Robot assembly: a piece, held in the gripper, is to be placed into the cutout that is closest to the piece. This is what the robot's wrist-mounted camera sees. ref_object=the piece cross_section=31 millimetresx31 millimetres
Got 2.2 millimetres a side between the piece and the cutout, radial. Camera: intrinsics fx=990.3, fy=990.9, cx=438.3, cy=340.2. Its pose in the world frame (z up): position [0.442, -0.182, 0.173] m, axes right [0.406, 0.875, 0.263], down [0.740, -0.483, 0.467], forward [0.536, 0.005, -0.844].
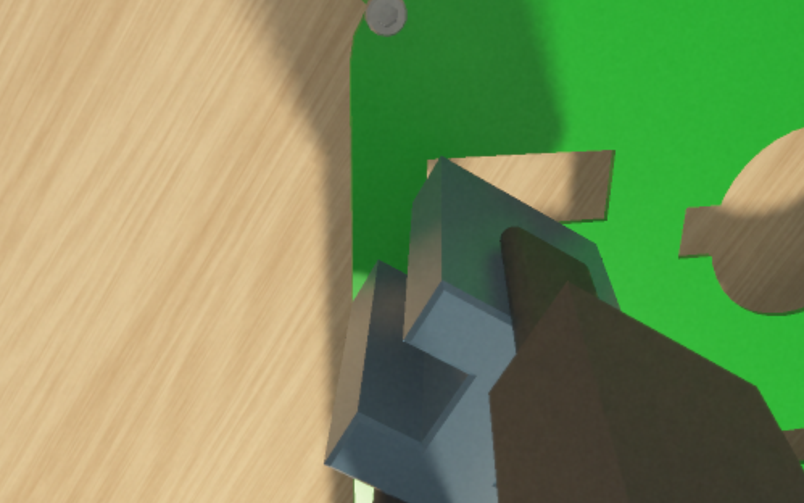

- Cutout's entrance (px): (516, 246)
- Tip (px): (472, 271)
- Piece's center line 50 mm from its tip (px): (483, 425)
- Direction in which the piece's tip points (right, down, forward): [0.00, -0.46, 0.89]

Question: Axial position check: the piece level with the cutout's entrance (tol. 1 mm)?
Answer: No
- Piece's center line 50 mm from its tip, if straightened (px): (582, 425)
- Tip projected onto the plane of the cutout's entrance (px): (458, 251)

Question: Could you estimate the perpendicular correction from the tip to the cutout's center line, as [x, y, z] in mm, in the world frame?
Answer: [5.0, 10.2, 0.0]

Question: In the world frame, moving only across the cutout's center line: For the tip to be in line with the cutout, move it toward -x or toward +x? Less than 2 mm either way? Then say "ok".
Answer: +x

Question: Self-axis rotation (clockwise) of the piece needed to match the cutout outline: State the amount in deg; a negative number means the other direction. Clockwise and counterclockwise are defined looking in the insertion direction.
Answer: -29

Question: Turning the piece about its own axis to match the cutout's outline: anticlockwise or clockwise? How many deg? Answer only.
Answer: Anticlockwise, 29 deg

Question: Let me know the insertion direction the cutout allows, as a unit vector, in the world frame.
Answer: [0.00, 0.00, -1.00]

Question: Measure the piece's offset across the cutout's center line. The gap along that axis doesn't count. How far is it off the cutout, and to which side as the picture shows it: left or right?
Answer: 11.3 mm to the left

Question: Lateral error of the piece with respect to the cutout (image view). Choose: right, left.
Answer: Left

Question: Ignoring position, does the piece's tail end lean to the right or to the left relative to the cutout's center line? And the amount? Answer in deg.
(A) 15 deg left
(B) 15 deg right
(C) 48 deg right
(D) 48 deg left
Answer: A

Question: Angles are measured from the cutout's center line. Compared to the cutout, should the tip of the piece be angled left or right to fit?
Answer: Left.
